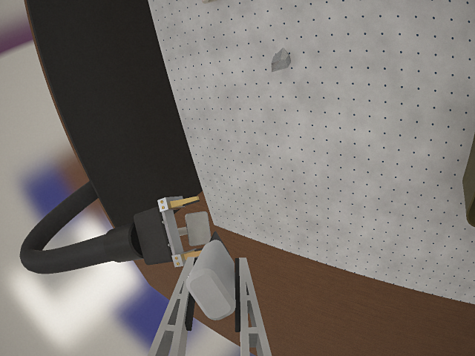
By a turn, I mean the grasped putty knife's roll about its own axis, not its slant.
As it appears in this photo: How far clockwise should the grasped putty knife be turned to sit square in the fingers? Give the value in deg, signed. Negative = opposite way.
31
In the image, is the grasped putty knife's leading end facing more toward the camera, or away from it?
away
